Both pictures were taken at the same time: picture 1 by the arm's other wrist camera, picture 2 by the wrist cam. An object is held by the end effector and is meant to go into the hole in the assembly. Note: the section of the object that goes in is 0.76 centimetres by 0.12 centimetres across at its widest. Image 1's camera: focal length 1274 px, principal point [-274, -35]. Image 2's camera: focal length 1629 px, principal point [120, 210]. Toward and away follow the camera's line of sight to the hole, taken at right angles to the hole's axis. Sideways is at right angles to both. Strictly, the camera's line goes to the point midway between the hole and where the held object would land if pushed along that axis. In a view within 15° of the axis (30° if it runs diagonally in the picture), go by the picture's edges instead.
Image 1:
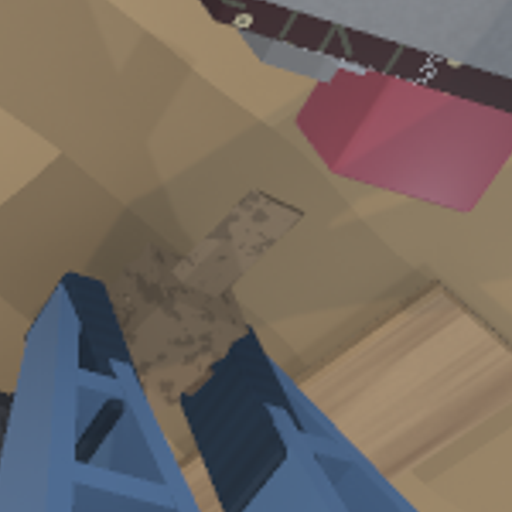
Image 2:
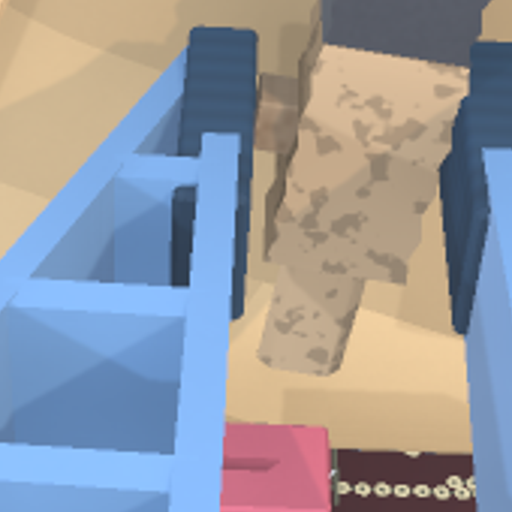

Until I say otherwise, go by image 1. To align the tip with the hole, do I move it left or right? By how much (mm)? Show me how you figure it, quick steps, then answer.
Tip at [281, 203], hole at [378, 167]
Gap along the axis ≈ 9.4 mm
Pushed straight in, it lands at [323, 136]
Its miss has a component of 63.0 px left
Scale that way ≈ 10.17 px/mm
Offset = 63.0 / 10.17 = 6.2 mm
So: right, 6.2 mm
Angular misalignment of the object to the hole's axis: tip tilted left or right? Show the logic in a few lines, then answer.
Tip at [281, 203]
20 mm back along its center line: [171, 313]
If it were straight, that would be at [199, 333]
The difference has a component of 34.9 px left
At about 9.11 px/mm, that's 34.9 / 9.11 = 3.8 mm
Its tail end leans asin(3.8 / 20) = 11° that way, so its tip points right
So: right
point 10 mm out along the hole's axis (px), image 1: [331, 238]
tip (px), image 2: [297, 368]
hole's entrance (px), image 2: [237, 463]
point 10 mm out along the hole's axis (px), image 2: [240, 392]
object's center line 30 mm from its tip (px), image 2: [376, 90]
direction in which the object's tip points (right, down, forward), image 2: [-0.14, 0.79, 0.60]
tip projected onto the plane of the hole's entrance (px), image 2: [293, 436]
